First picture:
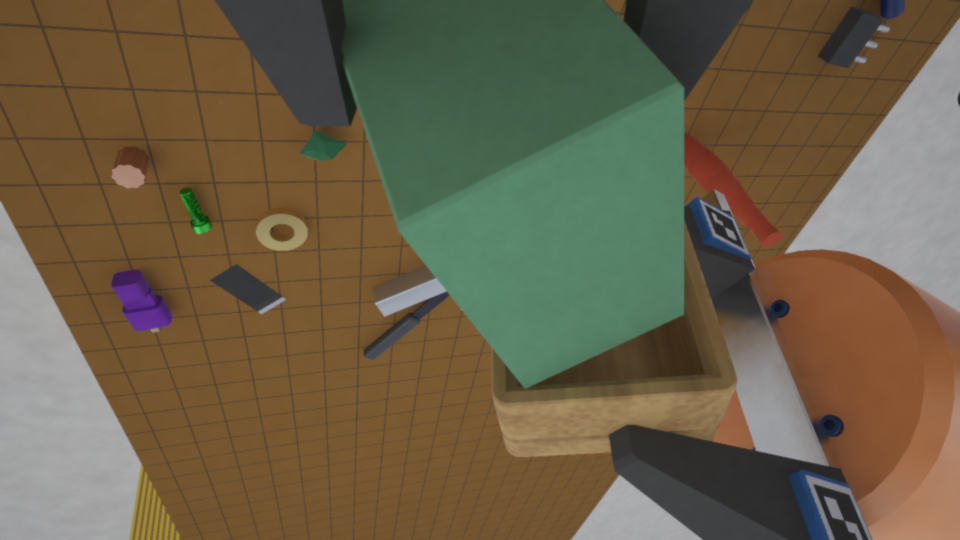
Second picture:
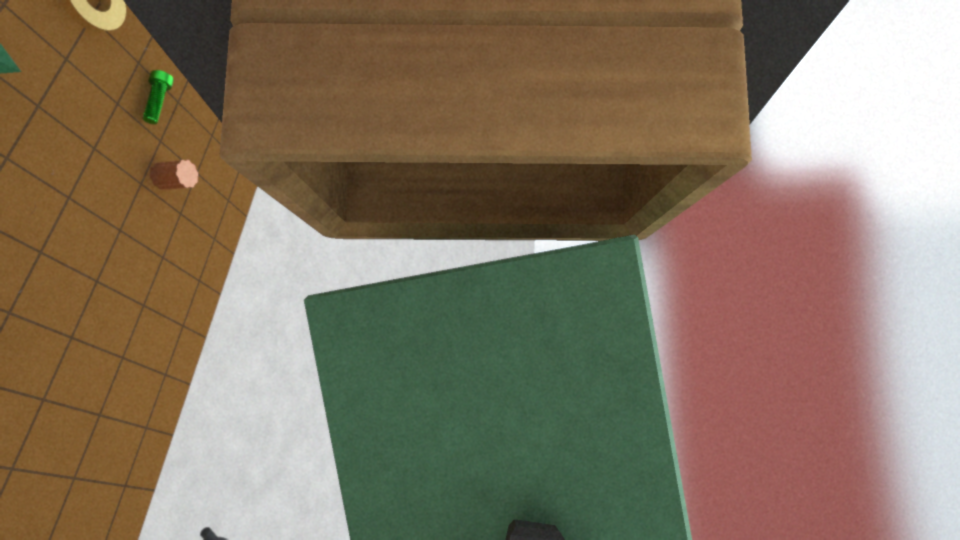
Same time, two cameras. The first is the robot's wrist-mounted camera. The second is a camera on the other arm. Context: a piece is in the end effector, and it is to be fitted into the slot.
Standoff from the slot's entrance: 6.1 mm

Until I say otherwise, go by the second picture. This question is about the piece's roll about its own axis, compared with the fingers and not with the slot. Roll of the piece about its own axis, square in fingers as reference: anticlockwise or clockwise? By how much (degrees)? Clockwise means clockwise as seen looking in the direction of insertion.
Anticlockwise, 20°
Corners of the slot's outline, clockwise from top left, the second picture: (270, 167), (701, 171), (624, 236), (345, 234)
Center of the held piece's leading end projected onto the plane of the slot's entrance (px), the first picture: (554, 277)

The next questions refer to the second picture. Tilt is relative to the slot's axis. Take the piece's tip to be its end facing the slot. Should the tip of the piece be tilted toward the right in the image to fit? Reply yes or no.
yes

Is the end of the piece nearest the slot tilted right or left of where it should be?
left
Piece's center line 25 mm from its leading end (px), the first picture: (522, 179)
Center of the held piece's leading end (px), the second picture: (486, 262)

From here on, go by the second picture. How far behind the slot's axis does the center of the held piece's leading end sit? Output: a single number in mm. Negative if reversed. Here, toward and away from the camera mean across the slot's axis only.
7.9
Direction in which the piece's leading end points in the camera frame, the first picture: [0.30, 0.47, 0.83]
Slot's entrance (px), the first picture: (593, 273)
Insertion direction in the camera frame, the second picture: [0.01, -0.99, 0.15]
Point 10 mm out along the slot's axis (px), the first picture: (593, 239)
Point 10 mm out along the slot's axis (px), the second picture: (485, 280)

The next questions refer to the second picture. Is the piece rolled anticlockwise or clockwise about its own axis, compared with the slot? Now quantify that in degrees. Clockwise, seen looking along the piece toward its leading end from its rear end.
Anticlockwise, 18°
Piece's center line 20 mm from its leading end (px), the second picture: (510, 390)
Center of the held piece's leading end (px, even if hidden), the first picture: (553, 257)
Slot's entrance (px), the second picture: (485, 209)

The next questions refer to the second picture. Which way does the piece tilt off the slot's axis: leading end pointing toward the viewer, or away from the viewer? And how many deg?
Toward, 10°

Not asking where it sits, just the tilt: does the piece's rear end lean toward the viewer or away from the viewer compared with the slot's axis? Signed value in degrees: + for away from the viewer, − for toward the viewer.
10
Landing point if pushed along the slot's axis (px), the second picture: (486, 222)
